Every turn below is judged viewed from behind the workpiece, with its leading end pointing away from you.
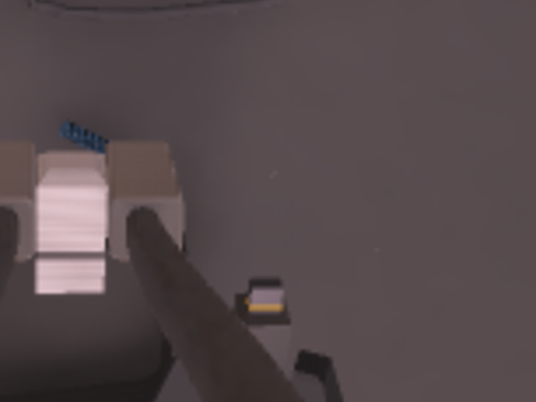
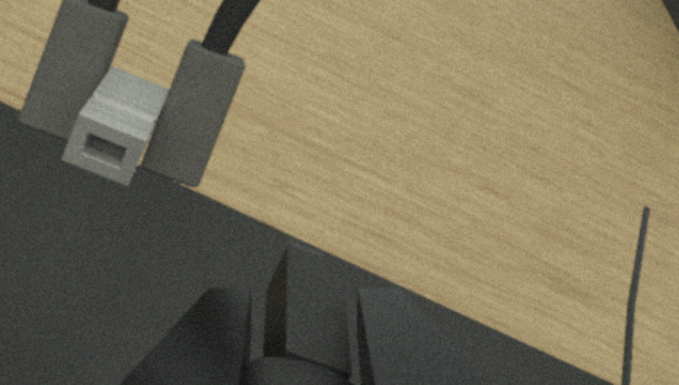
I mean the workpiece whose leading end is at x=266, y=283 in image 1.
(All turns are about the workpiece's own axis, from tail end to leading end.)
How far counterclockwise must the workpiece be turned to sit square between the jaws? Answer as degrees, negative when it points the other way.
23
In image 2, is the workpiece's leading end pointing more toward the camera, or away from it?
Away
